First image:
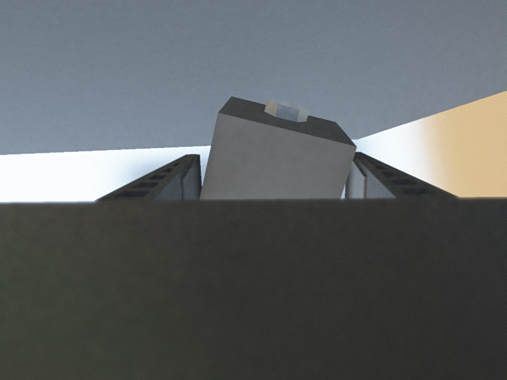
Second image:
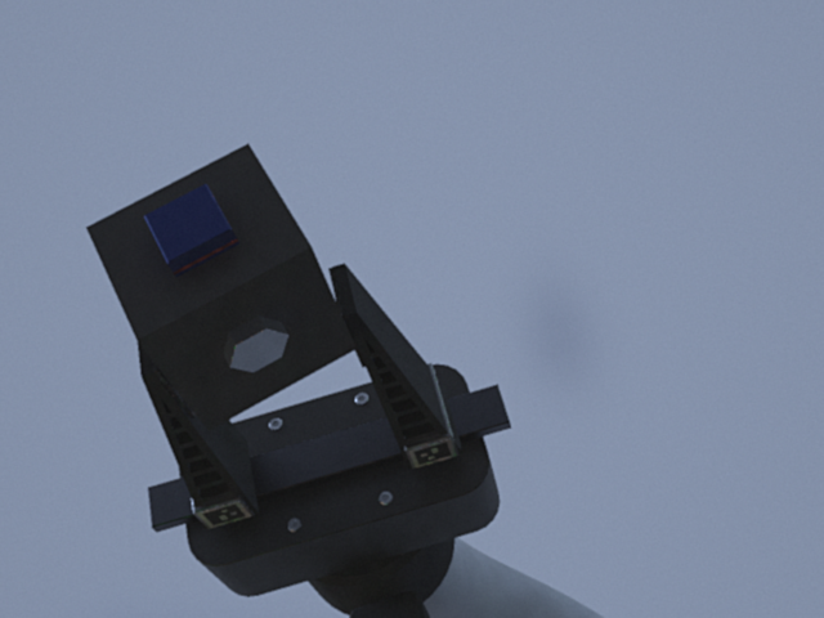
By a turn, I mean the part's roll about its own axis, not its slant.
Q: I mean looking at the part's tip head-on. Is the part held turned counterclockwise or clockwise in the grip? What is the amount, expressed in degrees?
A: 14.8° counterclockwise
